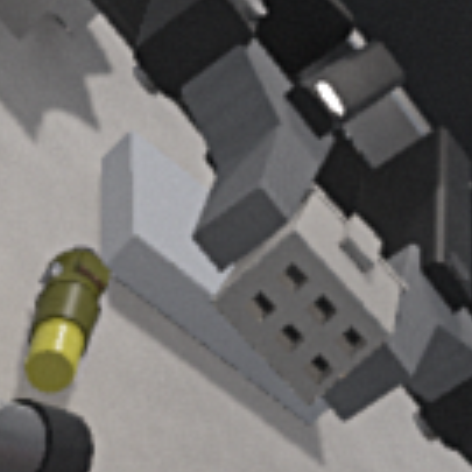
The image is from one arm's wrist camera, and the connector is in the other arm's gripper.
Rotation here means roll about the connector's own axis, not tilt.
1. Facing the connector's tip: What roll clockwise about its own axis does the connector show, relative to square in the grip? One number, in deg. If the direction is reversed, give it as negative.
-5
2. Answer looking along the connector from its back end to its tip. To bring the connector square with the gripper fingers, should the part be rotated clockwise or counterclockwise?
Counterclockwise
